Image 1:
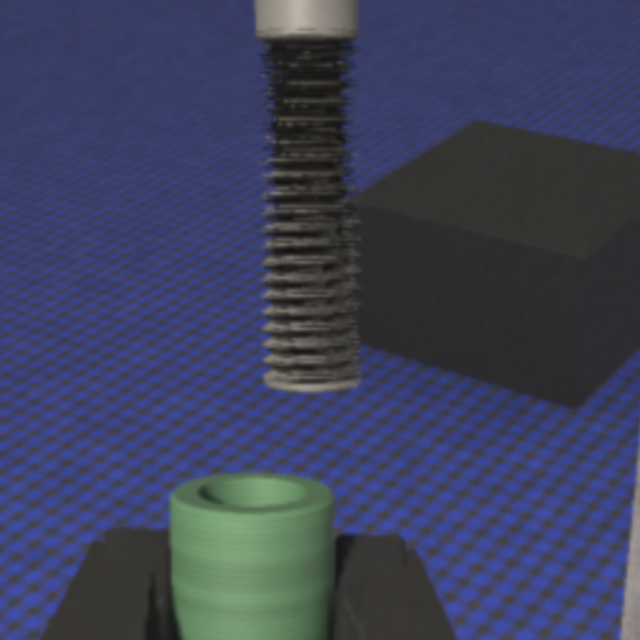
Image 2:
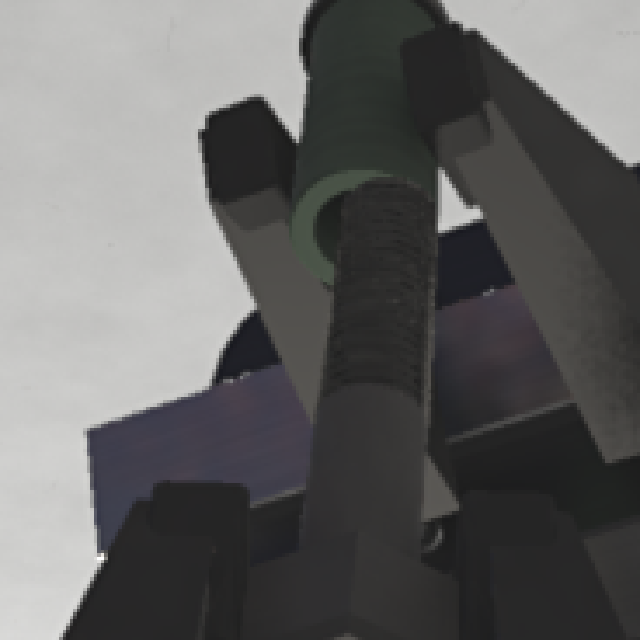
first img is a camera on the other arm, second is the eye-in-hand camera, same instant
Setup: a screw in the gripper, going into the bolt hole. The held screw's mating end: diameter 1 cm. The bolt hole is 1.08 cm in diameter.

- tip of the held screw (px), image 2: (390, 216)
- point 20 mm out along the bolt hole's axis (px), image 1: (251, 285)
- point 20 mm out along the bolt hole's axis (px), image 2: (355, 344)
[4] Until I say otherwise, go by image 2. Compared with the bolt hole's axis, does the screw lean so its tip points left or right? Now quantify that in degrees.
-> right, 1°
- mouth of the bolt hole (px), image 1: (252, 491)
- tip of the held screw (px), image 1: (312, 384)
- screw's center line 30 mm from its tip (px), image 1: (308, 71)
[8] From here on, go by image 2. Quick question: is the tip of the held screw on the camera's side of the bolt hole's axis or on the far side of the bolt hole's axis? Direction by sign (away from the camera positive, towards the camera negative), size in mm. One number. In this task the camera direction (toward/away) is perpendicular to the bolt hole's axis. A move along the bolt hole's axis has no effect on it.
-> -8
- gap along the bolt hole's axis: 9 mm
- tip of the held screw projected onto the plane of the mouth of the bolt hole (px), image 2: (393, 166)
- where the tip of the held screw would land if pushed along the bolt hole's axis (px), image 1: (312, 475)
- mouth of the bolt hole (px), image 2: (363, 231)
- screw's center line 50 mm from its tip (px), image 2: (358, 563)
